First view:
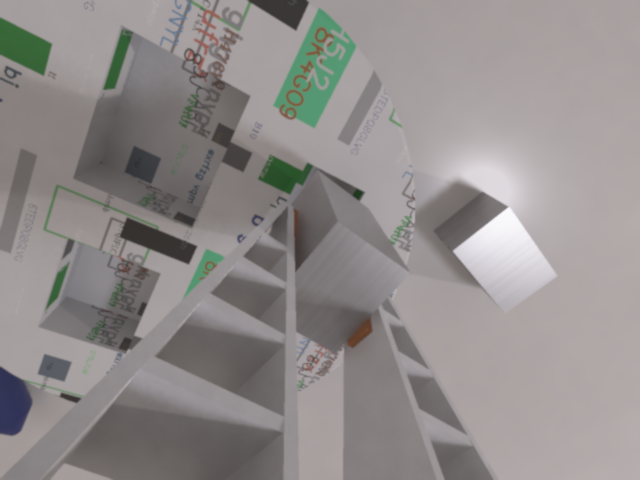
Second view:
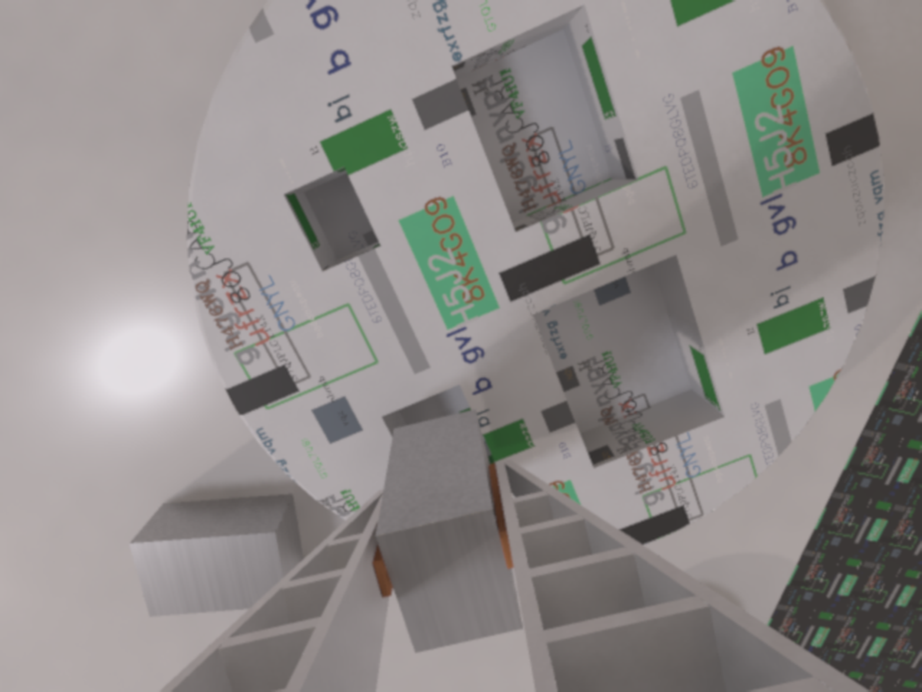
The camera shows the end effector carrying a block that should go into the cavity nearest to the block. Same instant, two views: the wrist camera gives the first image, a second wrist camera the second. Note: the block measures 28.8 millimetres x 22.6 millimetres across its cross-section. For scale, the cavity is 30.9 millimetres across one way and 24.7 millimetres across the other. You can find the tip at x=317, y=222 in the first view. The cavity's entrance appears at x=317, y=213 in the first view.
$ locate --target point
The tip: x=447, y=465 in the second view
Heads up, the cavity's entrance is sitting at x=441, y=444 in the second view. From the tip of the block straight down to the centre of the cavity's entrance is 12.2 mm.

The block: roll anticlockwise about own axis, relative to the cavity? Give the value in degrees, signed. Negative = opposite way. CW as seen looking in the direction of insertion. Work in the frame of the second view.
-9
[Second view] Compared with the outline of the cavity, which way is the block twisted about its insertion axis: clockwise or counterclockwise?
It's twisted clockwise.
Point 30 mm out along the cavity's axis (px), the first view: x=326, y=246
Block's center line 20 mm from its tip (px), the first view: x=324, y=246
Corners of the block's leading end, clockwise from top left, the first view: x=317, y=170, x=368, y=208, x=317, y=268, x=267, y=235
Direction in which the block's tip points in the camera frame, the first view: [-0.10, -0.41, 0.91]
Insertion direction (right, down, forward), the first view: [-0.10, -0.41, 0.91]
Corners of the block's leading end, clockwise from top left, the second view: x=393, y=428, x=475, y=409, x=498, y=500, x=421, y=518
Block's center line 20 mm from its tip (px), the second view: x=449, y=506
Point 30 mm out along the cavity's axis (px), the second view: x=442, y=501
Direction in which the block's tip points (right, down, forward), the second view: [-0.04, -0.29, 0.96]
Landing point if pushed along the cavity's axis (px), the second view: x=446, y=444
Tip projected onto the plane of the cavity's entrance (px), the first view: x=314, y=210
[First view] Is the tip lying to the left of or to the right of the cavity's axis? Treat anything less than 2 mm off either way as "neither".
neither
